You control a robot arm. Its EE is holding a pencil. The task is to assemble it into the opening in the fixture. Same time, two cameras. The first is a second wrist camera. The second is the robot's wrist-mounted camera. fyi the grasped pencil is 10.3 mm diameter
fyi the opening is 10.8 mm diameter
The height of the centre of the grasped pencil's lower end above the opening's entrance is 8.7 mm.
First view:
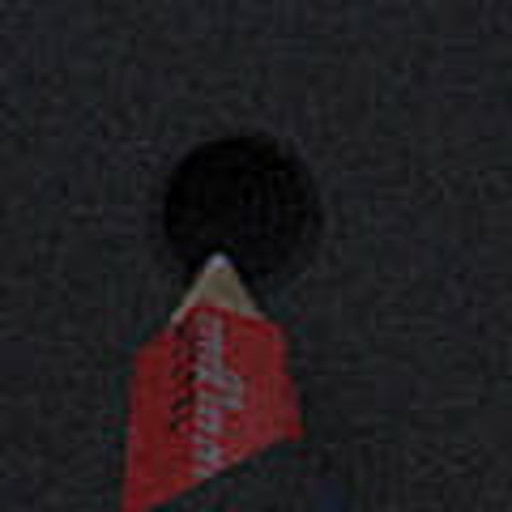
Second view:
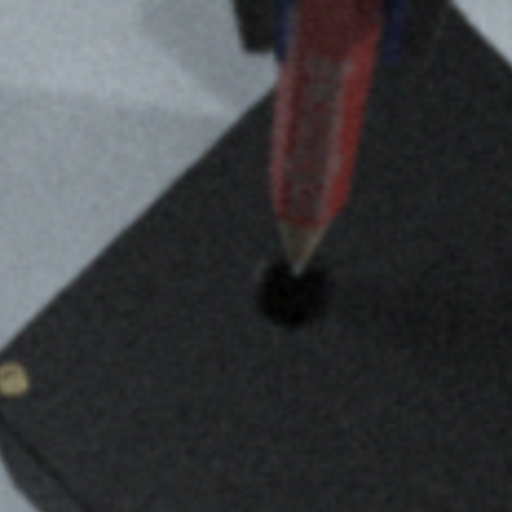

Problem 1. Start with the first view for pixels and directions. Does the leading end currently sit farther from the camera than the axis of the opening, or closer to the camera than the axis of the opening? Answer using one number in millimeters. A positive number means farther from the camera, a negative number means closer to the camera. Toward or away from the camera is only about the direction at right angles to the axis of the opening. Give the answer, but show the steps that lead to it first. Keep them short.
The first view: leading end at (219, 262), opening at (234, 214)
The second view: leading end at (296, 270), opening at (292, 288)
Let g be the gap along the axis, d the offset away from the first view's camera, and s the offset to the right in the first view
s ≈ -1.4 mm
In the first view it looks 3.1 mm out along the axis: 0.27 g + 0.96 d + 0.01 s = 3.1
In the second view it looks 2.4 mm out along the axis: 0.43 g - 0.29 d + 0.85 s = 2.4
Solving: g = 8.9 mm, d = 0.8 mm
=> 0.8

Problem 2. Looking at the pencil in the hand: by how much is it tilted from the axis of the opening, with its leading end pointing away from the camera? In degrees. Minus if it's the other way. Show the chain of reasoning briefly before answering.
Leading end at (219, 262)
30 mm back along its center line: (217, 431)
If it were straight, that would be at (228, 416)
The difference has a component of 15.0 px farther from the camera
At about 17.33 px/mm, that's 15.0 / 17.33 = 0.9 mm
Its rear end leans asin(0.9 / 30) = 2° that way, so its leading end points closer to the camera
=> -2

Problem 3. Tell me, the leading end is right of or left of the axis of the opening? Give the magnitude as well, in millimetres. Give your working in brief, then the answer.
Leading end at (219, 262), opening at (234, 214)
Gap along the axis ≈ 8.7 mm
Pushed straight in, it lands at (216, 226)
Its miss has a component of 18.8 px left
Scale that way ≈ 13.79 px/mm
Offset = 18.8 / 13.79 = 1.4 mm
=> Left, 1.4 mm

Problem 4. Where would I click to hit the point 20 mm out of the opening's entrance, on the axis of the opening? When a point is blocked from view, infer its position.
(242, 300)

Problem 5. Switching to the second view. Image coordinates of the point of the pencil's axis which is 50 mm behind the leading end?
(324, 60)

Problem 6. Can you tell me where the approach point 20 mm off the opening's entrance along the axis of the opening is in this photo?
(298, 218)

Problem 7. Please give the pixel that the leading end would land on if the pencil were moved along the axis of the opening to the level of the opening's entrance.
(293, 298)

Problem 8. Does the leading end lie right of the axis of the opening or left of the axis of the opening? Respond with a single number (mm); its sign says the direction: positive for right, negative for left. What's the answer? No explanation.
0.3
